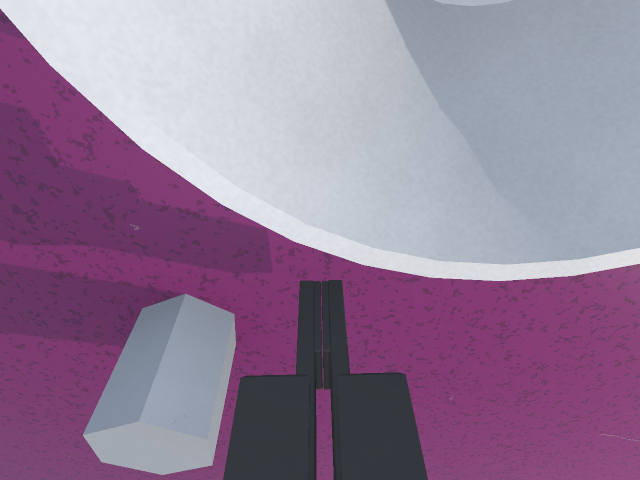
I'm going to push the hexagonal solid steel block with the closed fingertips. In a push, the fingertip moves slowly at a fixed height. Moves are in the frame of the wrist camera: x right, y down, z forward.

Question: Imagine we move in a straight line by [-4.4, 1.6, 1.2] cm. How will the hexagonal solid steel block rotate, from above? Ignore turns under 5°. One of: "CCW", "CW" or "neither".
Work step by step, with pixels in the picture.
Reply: The push goes from [321, 301] to [180, 345].
In the picture, it goes mostly left.
The center of mass is at [174, 380]. Projected to the push's height, it's at [180, 361].
The push's line passes above the center of mass.
Pushing left, above the center of mass, turns it counterclockwise.
Answer: CCW

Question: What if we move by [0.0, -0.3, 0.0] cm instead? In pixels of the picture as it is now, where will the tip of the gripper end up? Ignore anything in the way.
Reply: [321, 291]
